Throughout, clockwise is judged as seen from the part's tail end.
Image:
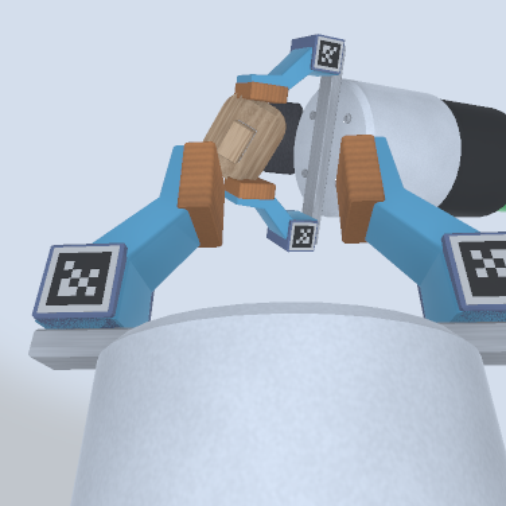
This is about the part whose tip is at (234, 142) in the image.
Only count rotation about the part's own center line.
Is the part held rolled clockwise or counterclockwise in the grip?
counterclockwise
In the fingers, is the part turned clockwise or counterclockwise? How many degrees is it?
counterclockwise, 23.8°
